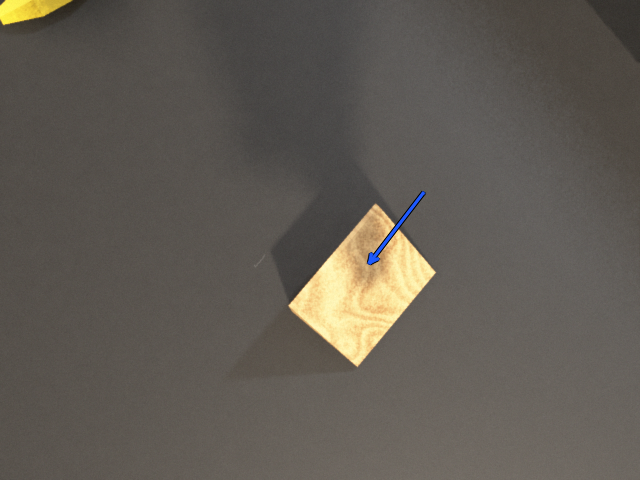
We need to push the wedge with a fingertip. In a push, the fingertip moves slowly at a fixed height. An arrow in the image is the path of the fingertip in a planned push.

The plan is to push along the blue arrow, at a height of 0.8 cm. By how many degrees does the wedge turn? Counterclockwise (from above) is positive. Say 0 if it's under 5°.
0
